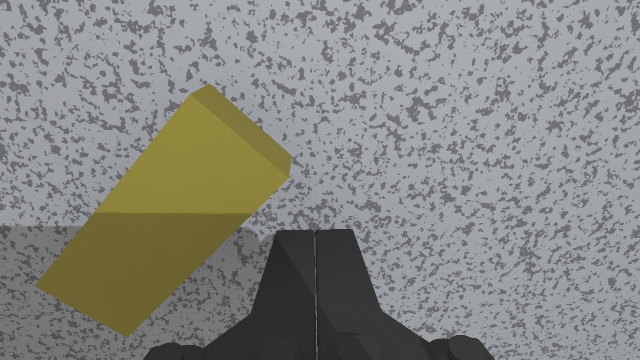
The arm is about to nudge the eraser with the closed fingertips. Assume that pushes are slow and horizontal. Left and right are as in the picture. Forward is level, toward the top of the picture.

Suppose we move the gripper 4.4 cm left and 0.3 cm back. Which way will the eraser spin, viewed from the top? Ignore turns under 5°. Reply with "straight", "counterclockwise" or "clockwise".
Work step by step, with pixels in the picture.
The push goes from [315, 259] to [135, 270].
In the picture, it goes mostly left.
The center of mass is at [165, 219].
The push's line passes below the center of mass.
Pushing left, below the center of mass, turns it clockwise.
Answer: clockwise
